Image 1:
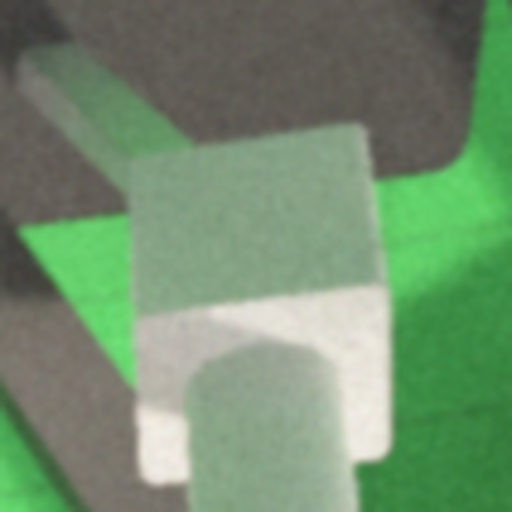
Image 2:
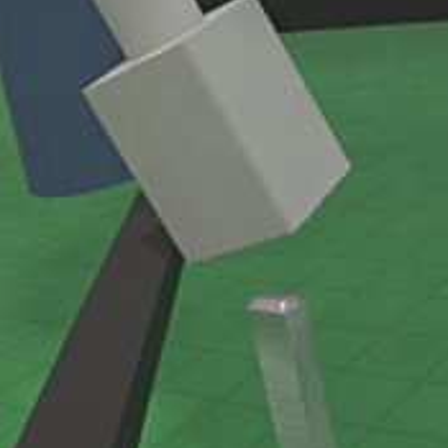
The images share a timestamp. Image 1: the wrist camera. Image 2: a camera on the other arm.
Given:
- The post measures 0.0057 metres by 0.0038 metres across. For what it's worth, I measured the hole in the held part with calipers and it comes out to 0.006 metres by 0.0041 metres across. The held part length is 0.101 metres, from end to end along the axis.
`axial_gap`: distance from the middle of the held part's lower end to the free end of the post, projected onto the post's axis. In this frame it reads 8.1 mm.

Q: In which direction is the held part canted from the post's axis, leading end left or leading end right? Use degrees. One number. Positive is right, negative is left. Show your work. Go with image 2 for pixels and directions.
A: Leading end at (270, 216)
20 mm back along its center line: (181, 66)
If it were straight, that would be at (236, 45)
The difference has a component of 58.2 px left
At about 9.07 px/mm, that's 58.2 / 9.07 = 6.4 mm
Its rear end leans asin(6.4 / 20) = 19° that way, so its leading end points right
Final answer: 19

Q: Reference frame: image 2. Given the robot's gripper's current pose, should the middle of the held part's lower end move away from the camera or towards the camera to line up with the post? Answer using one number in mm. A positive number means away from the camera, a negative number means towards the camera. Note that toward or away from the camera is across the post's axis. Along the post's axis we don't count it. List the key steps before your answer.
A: Image 2: leading end at (270, 216), post at (274, 296)
Image 1: leading end at (245, 222), post at (231, 236)
Let g be the gap along the axis, d the offset away from image 2's camera, and s the offset to the right in image 2
s ≈ 1.4 mm
In image 2 it looks 9.0 mm out along the axis: 0.93 g + 0.37 d = 9.0
In image 1 it looks 0.0 mm out along the axis: 0.46 g - 0.89 d = 0.0
Solving: g = 8.0 mm, d = 4.1 mm
Final answer: -4.1

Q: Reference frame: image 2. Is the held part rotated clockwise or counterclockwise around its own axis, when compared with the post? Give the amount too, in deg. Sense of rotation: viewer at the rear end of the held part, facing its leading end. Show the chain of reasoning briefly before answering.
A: Across its leading end, its midline runs from (218, 233) to (327, 197)
Matched to the post, that would run from (223, 228) to (322, 203)
So it's rolled about 8° counterclockwise
Final answer: 8 degrees counterclockwise

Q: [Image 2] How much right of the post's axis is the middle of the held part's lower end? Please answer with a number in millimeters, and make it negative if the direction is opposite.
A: 1.4
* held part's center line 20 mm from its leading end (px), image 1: (258, 363)
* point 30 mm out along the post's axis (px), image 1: (370, 364)
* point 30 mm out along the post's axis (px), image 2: (221, 35)
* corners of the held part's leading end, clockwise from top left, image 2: (248, 202), (354, 165), (297, 233), (185, 267)
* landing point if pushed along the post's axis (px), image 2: (283, 281)
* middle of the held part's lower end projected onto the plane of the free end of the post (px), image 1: (211, 192)

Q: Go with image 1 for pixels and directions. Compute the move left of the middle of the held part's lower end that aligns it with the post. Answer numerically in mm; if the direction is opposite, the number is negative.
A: -2.4
